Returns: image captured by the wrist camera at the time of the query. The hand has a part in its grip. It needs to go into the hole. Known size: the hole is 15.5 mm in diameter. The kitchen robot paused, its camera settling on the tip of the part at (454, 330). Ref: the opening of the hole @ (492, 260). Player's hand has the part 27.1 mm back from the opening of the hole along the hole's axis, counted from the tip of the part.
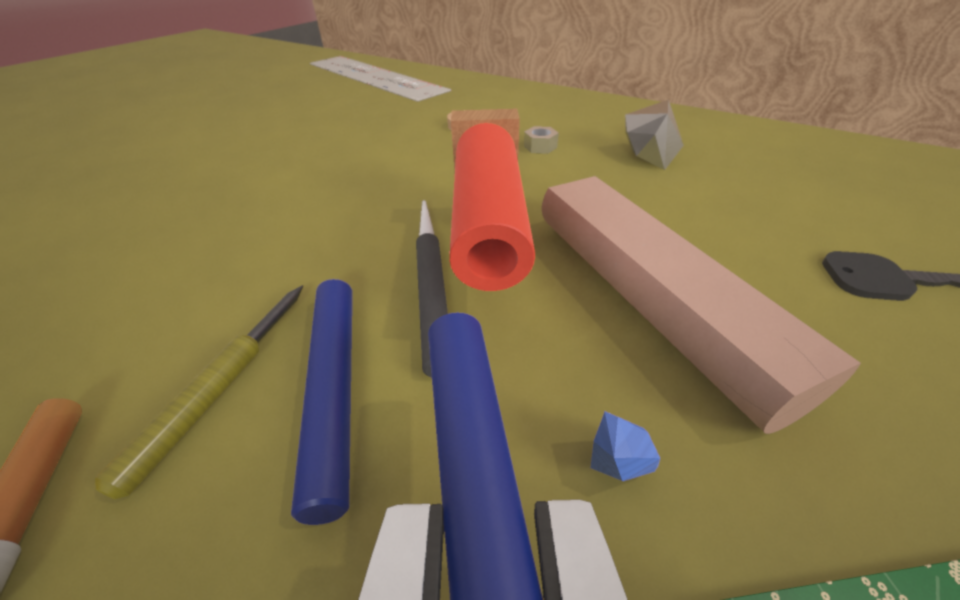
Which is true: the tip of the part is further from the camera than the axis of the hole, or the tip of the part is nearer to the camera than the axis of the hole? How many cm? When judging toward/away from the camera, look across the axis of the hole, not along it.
Further, 0.16 cm
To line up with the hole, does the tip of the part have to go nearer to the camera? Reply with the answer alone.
Yes
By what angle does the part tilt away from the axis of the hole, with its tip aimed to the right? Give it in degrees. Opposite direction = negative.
-8
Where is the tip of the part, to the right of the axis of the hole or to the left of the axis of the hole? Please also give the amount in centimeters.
Left, 1.06 cm
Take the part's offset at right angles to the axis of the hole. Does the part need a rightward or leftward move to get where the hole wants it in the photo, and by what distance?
Rightward, 10.6 mm
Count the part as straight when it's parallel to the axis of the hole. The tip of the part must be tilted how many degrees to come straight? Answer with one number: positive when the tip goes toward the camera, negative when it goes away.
+3°
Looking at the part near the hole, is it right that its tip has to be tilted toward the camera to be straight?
Yes
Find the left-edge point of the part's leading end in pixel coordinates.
(432, 332)
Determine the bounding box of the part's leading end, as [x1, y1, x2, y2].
[432, 313, 476, 345]
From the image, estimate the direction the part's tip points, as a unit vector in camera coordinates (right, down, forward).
[-0.15, -0.63, 0.76]
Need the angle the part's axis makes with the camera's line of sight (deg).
44°
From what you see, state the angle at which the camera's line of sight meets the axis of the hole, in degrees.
38°
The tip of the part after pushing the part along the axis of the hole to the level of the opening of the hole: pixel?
(457, 264)
